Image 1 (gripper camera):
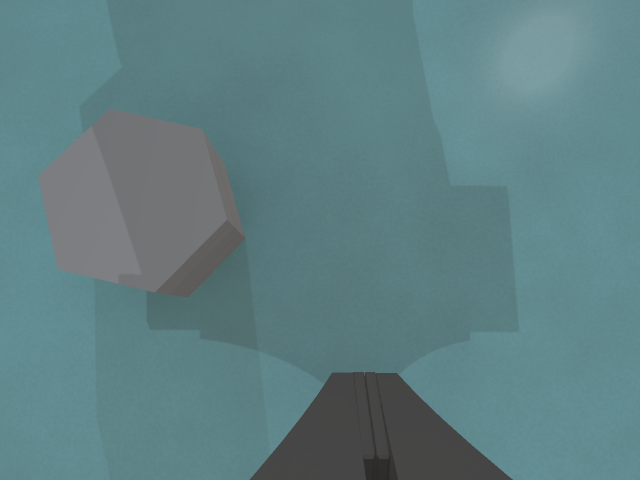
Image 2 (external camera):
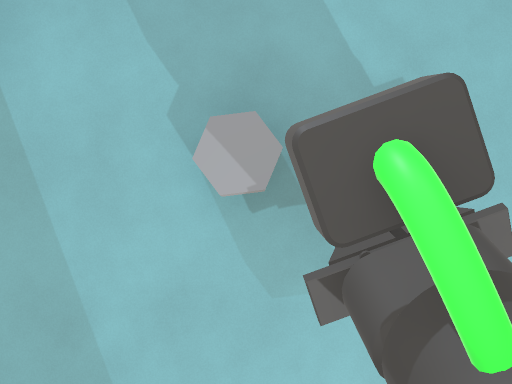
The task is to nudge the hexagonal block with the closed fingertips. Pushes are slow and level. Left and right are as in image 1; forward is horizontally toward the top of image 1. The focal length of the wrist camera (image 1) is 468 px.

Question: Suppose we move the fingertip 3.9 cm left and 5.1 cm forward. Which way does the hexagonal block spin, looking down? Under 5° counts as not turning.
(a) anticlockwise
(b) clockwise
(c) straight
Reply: a

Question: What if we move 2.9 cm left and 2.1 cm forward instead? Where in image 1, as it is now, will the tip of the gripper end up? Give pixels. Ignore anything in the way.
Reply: (239, 298)
